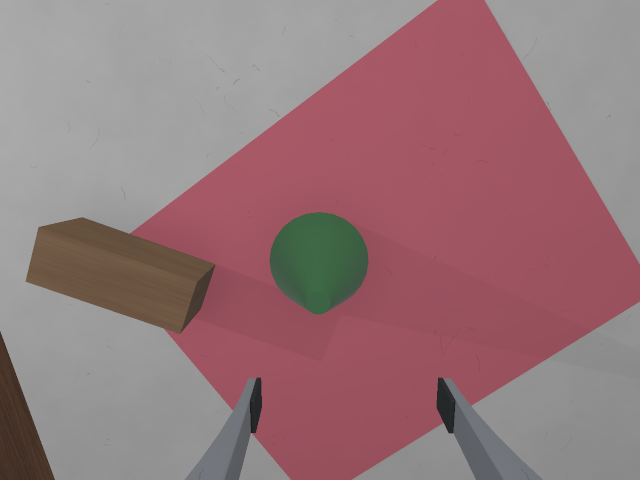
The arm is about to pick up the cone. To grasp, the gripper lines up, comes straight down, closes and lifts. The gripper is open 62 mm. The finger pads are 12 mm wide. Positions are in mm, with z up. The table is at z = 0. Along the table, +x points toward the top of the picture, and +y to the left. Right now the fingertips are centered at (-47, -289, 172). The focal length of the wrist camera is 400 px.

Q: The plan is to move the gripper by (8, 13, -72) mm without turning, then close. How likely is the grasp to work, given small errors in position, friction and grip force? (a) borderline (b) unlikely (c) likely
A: b
